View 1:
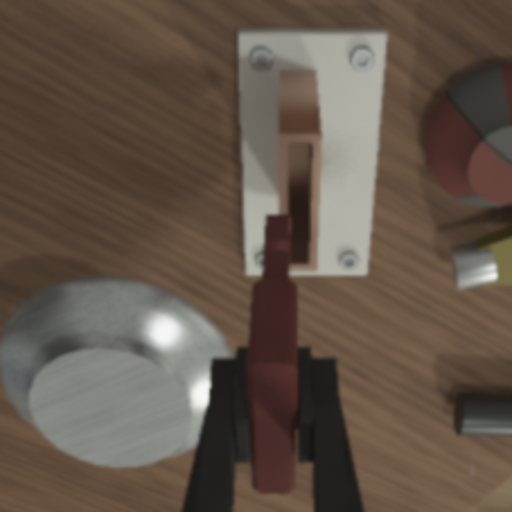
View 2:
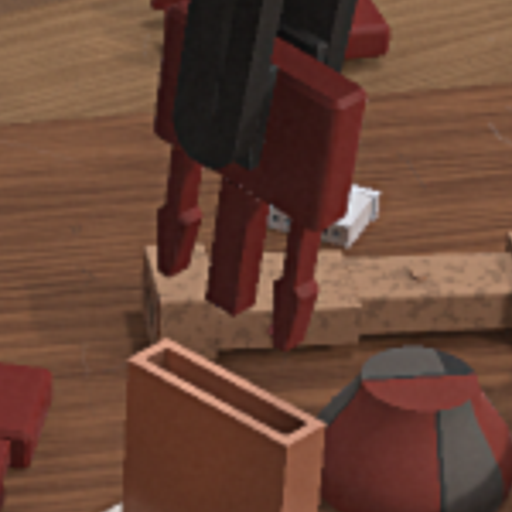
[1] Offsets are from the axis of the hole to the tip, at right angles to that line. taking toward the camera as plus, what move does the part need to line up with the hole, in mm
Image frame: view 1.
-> +3.5 mm
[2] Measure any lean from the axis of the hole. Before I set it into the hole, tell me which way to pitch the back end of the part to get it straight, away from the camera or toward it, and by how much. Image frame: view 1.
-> Toward the camera by 5°
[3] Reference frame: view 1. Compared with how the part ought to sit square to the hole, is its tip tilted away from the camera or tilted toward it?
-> Toward it
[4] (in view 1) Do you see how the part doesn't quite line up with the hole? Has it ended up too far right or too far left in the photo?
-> It's ended up too far left.
